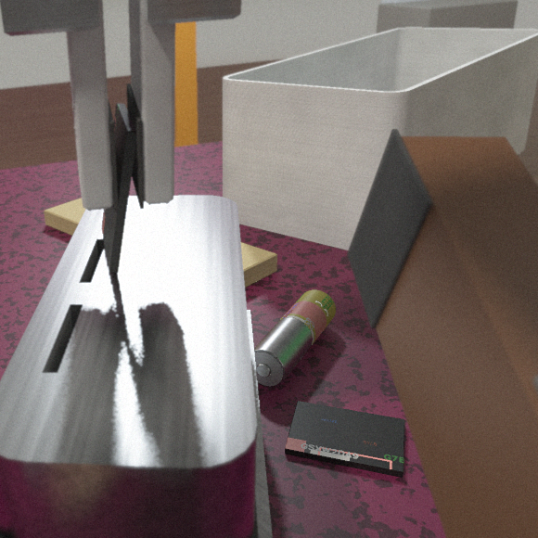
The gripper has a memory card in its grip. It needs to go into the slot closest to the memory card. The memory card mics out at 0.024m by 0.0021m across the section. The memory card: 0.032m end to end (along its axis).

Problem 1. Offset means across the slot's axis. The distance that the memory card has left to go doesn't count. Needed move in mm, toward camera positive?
3.1 mm

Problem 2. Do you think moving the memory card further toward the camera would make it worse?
No

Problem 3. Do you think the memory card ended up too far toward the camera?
No

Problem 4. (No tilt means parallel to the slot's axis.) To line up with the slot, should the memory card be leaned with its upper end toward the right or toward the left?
Its upper end should be leaned toward the left.

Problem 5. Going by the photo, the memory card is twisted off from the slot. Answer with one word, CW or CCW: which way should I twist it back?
CW

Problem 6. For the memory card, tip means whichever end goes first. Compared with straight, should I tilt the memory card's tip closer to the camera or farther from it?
Closer to the camera.

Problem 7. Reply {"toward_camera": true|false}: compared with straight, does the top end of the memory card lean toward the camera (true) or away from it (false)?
{"toward_camera": true}

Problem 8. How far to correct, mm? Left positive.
3.7 mm

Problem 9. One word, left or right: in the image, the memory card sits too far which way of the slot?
right

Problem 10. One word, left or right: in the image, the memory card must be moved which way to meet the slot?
left
